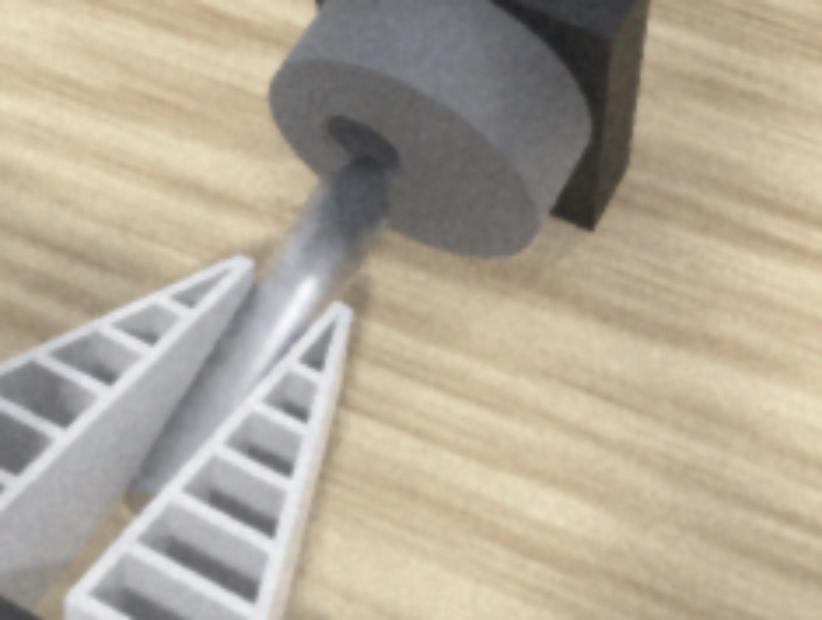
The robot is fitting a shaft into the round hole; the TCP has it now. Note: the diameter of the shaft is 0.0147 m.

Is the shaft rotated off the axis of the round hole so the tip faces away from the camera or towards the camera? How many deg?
away, 7.7°

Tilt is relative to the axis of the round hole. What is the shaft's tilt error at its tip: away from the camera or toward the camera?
The tip is off by 7.7° away from the camera.

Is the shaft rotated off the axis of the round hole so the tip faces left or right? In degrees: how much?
left, 1.3°

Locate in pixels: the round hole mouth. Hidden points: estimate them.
x=361, y=147

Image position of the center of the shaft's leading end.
x=372, y=167

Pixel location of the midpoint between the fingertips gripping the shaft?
x=290, y=316

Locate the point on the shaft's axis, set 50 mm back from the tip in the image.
x=241, y=385

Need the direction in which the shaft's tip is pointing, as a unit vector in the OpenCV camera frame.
[0.40, -0.68, 0.61]

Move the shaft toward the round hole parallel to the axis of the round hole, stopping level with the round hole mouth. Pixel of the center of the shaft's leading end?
x=379, y=156
